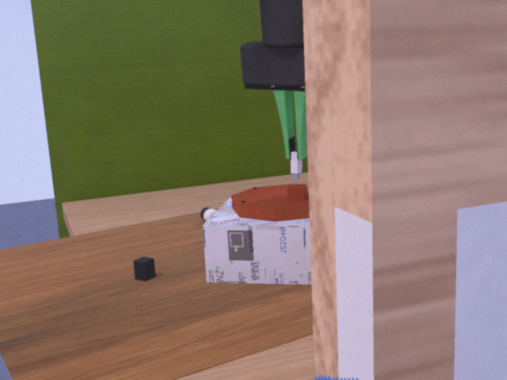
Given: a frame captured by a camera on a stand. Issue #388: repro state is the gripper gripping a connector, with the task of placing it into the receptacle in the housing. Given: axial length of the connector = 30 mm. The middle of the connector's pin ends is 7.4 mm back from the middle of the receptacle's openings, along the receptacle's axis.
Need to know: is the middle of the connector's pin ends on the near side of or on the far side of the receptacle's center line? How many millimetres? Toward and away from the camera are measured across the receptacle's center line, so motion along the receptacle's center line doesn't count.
Can't tell exactly from this view: probably between 17.0 mm to the near side and 5.0 mm to the far side. A closer look or another angle would help.

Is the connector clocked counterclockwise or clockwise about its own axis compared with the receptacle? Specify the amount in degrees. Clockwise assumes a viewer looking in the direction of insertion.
Can't tell exactly from this view: somewhere between 71° clockwise and 8° clockwise. I'd look again from closer, or from another side.

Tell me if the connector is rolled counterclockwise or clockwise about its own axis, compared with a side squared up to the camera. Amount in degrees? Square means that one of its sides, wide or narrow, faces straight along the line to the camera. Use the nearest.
Unclear from this view: somewhere between 75° clockwise and 12° clockwise. A closer look or another angle would help.

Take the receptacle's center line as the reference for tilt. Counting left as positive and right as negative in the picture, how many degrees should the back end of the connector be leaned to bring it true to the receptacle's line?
4°

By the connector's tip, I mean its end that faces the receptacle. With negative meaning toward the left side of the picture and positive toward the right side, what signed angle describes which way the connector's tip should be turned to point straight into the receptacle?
+4°

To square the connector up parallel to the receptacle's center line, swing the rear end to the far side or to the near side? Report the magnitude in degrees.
Can't tell exactly from this view: somewhere between 27° to the near side and 6° to the far side. I'd look again from closer, or from another side.

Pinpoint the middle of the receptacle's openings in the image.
(296, 186)

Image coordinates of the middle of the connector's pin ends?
(296, 179)

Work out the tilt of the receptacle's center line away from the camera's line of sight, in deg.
78°

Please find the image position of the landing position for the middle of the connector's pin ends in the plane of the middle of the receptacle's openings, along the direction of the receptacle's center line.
(296, 185)
